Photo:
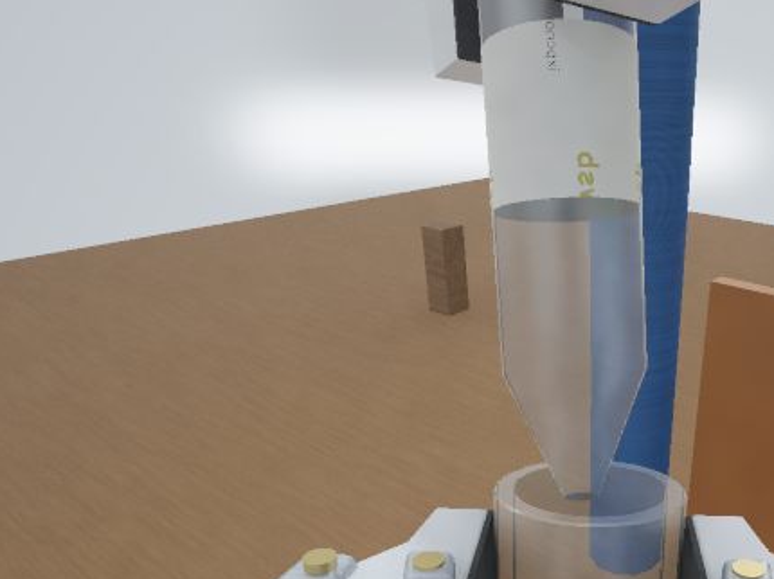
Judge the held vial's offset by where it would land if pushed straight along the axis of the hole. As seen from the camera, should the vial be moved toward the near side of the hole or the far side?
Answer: far
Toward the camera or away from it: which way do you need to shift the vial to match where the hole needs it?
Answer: Away
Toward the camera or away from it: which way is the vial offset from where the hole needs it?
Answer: Toward
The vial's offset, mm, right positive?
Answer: -1.5 mm
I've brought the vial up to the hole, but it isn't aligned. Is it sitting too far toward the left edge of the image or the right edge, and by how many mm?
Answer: The left edge, 1.5 mm
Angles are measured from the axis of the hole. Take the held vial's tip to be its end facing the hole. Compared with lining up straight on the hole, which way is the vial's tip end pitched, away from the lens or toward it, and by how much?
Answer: Toward the lens, 6.8°
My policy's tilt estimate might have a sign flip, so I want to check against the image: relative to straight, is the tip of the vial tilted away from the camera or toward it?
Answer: The tip is tilted toward the camera.
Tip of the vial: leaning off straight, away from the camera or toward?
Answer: Toward
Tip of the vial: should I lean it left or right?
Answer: Left.
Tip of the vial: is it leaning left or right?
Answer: Right.
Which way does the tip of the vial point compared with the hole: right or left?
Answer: Right
